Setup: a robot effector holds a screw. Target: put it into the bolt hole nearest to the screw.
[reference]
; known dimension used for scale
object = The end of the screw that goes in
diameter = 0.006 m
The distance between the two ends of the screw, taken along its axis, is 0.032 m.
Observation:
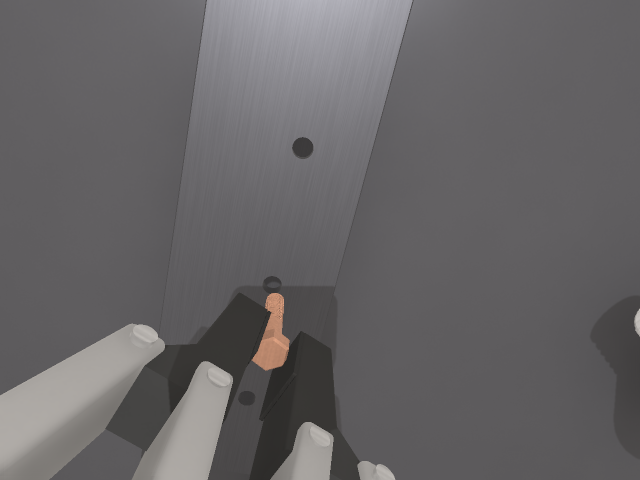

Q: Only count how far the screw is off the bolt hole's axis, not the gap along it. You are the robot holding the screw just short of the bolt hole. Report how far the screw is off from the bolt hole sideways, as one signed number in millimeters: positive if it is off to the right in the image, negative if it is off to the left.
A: +1.8 mm
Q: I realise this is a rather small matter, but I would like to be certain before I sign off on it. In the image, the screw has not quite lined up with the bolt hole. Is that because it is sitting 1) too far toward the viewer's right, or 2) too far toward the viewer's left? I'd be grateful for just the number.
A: 1
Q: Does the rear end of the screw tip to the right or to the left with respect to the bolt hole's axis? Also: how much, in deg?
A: Right, 1.1 degrees
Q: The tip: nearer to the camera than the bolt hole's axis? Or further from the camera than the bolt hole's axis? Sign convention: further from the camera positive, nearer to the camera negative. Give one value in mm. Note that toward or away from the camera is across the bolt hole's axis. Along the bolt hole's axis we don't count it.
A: 2.8
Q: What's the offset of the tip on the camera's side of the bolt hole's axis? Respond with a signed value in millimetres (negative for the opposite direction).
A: -2.8
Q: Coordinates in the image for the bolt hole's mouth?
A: (272, 285)
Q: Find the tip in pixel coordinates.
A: (275, 300)
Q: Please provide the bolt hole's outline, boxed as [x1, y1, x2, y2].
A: [262, 276, 281, 293]
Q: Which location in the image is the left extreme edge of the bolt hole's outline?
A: (262, 283)
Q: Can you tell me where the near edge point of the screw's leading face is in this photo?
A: (276, 292)
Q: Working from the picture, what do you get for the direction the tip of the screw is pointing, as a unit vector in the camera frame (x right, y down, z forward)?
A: [-0.05, -0.34, 0.94]
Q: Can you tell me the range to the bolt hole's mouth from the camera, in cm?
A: 15.0 cm
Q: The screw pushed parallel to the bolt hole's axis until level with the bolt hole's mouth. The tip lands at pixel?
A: (276, 293)
